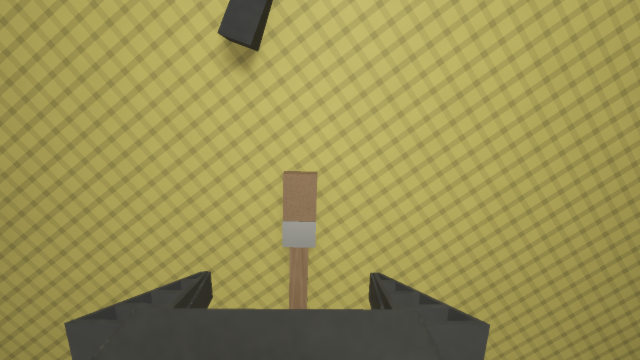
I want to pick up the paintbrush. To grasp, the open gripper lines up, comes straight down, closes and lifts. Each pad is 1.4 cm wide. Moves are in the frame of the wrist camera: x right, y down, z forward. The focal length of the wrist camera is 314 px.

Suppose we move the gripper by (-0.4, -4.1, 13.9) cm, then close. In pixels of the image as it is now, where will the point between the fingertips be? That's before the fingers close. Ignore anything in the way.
(300, 190)

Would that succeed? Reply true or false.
true

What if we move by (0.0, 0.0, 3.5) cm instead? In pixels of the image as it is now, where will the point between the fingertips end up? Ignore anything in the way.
(296, 265)

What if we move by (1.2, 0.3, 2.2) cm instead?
(316, 277)

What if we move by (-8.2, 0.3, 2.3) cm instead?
(146, 276)

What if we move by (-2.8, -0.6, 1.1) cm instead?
(239, 266)
